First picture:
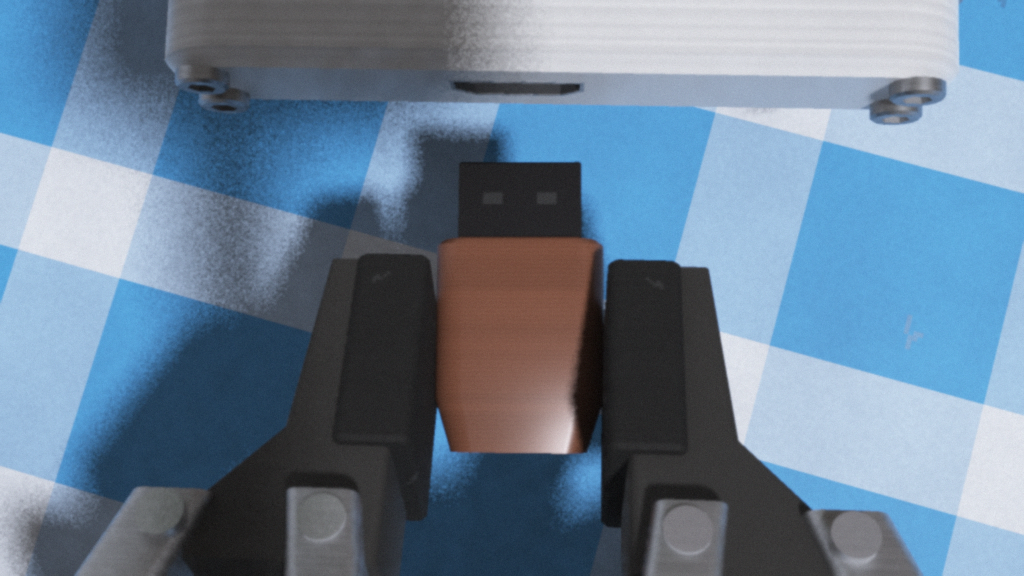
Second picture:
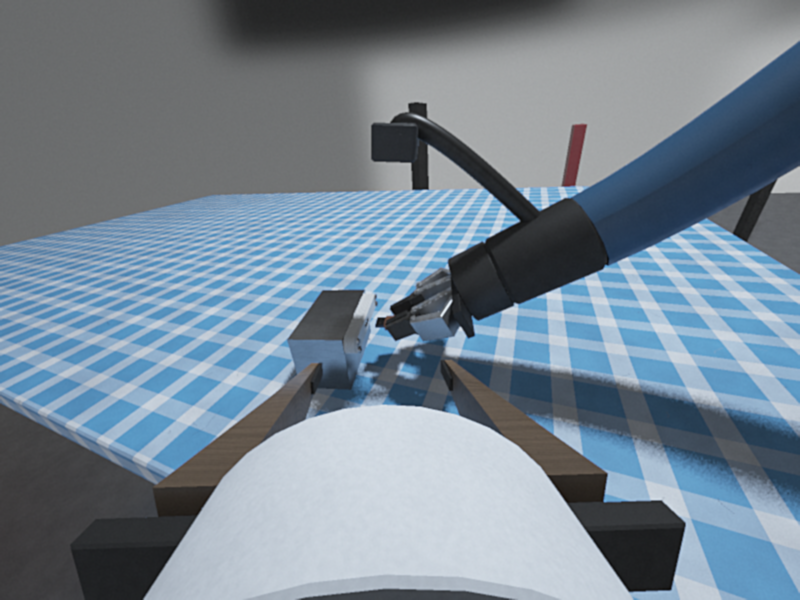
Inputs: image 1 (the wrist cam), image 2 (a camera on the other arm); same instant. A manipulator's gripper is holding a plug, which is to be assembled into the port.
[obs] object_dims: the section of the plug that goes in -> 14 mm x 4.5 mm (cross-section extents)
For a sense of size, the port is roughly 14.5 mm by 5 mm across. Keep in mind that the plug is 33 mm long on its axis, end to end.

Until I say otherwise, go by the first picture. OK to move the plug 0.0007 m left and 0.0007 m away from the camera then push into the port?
No. That move goes the wrong way. Move the plug 0.0007 m left and 0.0007 m toward the camera. Then push it straight in.
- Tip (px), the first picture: (520, 165)
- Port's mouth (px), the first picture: (517, 88)
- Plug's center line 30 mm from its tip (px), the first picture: (519, 425)
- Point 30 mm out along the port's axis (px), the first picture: (509, 346)
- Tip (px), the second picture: (376, 323)
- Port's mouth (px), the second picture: (366, 322)
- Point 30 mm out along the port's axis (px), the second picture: (397, 322)
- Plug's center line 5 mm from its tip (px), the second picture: (381, 323)
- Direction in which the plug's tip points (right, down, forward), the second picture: [-0.99, 0.02, 0.15]
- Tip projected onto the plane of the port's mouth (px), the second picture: (367, 323)
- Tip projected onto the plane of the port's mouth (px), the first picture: (523, 90)
